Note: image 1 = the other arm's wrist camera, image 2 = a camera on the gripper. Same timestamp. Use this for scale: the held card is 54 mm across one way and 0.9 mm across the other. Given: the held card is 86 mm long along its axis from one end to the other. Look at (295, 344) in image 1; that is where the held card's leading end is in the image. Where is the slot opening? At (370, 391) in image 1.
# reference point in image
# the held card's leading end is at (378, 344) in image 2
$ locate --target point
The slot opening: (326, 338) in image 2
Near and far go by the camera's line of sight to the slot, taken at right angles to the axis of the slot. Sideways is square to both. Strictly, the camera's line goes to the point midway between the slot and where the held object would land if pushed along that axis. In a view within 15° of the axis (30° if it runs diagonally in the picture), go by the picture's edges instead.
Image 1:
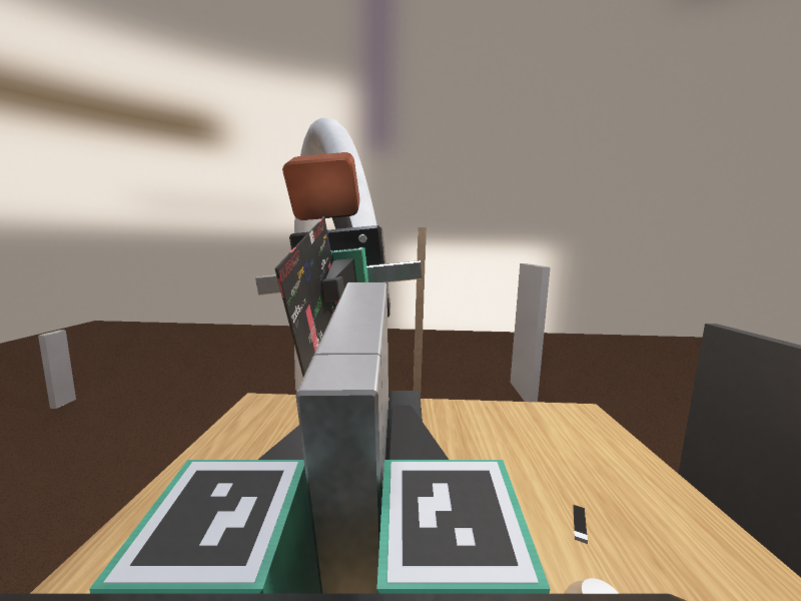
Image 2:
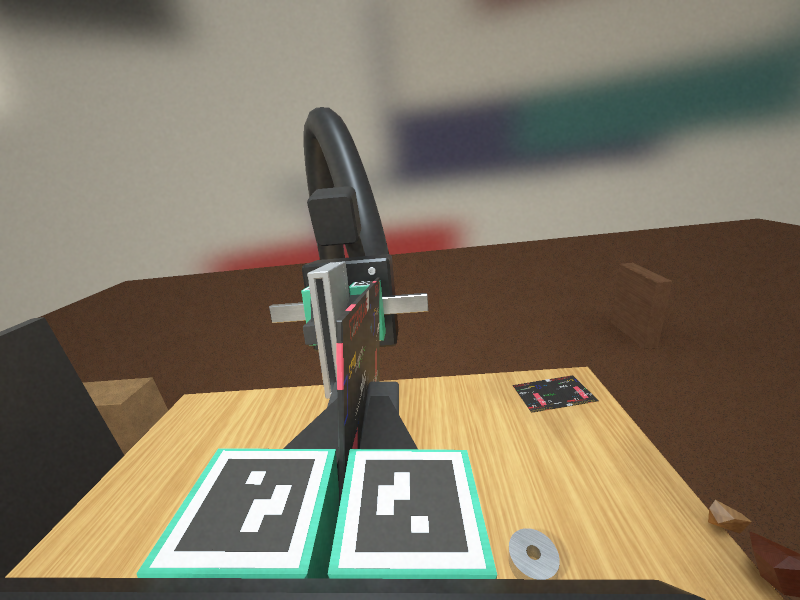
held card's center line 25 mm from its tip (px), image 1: (310, 311)
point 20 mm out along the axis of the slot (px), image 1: (374, 355)
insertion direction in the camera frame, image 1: [0.02, 0.34, -0.94]
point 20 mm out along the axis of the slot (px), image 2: (315, 353)
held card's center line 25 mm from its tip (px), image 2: (373, 365)
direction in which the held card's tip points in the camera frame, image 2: [0.00, -0.13, 0.99]
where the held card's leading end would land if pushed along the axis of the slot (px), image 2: (382, 328)
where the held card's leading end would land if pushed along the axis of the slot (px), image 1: (272, 383)
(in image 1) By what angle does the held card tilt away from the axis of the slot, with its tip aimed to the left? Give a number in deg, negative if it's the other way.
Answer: -3
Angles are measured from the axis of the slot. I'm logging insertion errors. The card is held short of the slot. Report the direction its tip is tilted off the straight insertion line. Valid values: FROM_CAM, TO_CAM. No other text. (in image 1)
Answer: FROM_CAM
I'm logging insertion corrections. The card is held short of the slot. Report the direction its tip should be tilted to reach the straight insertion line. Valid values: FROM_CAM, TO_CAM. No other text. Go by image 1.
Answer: TO_CAM
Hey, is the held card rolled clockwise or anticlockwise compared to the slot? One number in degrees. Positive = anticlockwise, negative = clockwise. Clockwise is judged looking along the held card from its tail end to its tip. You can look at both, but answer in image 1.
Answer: -5
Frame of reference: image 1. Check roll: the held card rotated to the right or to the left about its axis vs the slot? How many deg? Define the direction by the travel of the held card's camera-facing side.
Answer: 5 degrees left
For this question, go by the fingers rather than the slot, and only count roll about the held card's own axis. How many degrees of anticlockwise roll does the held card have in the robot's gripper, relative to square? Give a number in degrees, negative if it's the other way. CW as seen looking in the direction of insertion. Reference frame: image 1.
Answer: 0
